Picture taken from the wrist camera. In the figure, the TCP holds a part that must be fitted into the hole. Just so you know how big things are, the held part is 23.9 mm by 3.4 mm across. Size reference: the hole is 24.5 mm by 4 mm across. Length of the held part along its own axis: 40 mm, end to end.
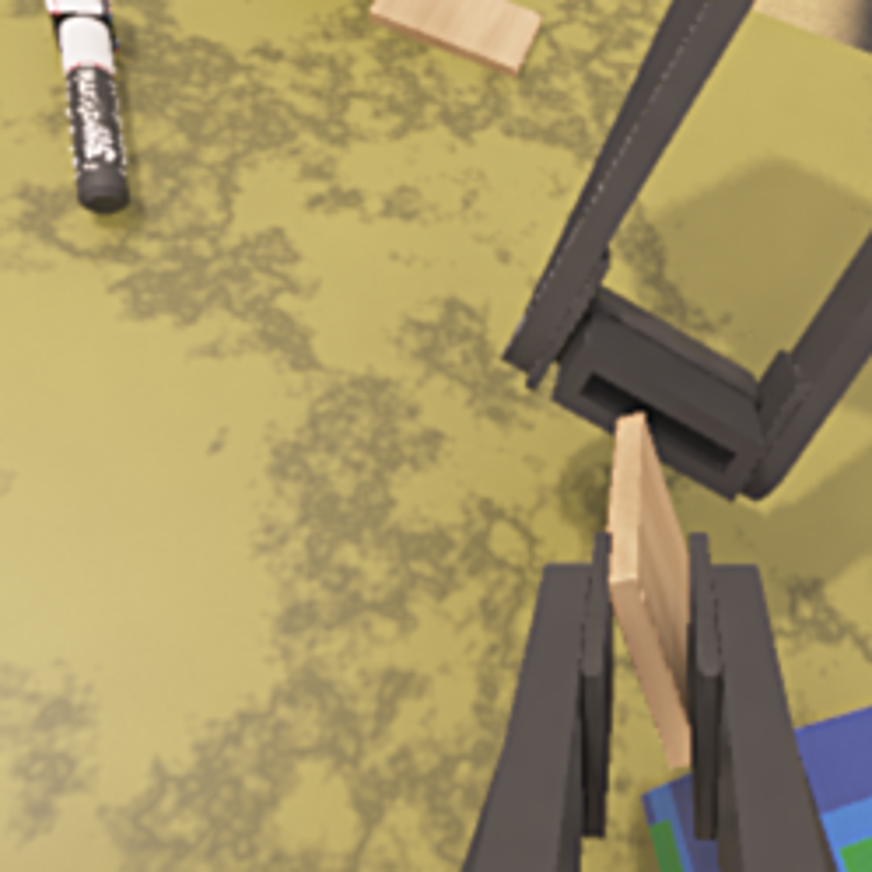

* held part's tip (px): [654, 490]
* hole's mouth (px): [658, 424]
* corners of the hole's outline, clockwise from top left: [592, 371], [737, 454], [722, 475], [578, 393]
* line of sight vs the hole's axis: 24.1°
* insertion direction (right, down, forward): [0.00, -0.32, 0.95]
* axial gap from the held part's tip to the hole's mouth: 5.0 mm
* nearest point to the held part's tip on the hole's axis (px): [658, 438]
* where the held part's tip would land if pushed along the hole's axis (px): [654, 474]
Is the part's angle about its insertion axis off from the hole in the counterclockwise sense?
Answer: No.
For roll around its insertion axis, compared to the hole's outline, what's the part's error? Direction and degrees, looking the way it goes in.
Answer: Clockwise 41.9°
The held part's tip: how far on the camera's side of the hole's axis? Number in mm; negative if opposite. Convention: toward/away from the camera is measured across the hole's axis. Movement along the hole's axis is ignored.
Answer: -8.0
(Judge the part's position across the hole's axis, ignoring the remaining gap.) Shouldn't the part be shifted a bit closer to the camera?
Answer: Yes
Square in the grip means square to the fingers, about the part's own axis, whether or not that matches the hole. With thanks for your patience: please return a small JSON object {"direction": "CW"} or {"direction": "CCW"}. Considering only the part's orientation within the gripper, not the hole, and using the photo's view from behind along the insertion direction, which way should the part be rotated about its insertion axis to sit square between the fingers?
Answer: {"direction": "CW"}
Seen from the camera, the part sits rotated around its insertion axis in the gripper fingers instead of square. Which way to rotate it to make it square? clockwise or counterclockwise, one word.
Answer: clockwise
